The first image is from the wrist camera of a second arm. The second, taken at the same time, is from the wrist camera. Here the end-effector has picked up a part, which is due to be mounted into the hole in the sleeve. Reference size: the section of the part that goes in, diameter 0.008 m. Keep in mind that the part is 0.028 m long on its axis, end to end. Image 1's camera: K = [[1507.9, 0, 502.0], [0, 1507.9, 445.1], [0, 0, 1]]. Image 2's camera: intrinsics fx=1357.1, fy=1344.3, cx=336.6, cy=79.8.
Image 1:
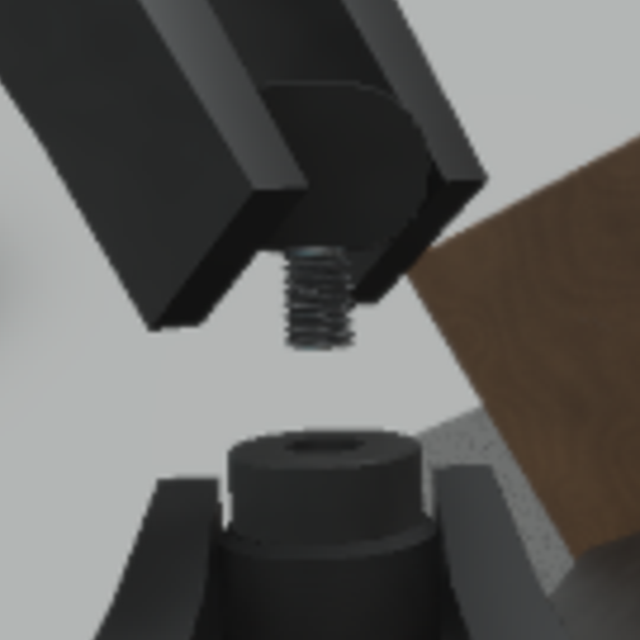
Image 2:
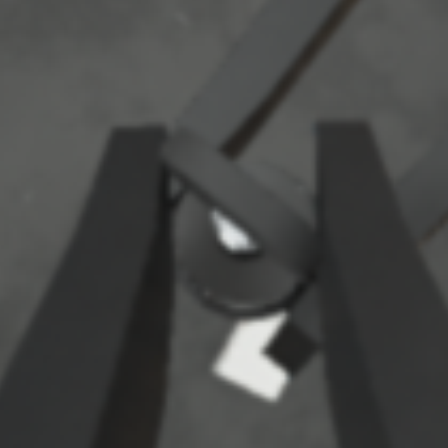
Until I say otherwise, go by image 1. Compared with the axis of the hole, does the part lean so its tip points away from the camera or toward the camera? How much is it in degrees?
0°
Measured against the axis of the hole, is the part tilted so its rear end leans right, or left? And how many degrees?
0°
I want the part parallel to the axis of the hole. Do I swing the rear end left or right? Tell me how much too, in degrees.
0°
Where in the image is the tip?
[319, 346]
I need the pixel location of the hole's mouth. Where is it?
[324, 445]
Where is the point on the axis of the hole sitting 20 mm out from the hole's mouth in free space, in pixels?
[316, 262]
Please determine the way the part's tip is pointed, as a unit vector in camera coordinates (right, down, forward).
[0.02, 0.98, 0.19]
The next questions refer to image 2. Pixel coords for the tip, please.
[245, 222]
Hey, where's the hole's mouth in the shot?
[246, 231]
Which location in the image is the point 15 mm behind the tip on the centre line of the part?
[243, 208]
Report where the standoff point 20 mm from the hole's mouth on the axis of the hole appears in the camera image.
[244, 214]
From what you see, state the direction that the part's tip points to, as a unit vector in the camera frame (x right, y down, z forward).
[-0.05, 0.22, 0.97]
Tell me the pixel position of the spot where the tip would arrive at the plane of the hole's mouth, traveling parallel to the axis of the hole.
[246, 231]
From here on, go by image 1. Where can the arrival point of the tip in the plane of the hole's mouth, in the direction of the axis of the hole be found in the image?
[324, 445]
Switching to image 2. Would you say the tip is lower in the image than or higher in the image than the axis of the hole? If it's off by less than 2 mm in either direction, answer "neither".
neither
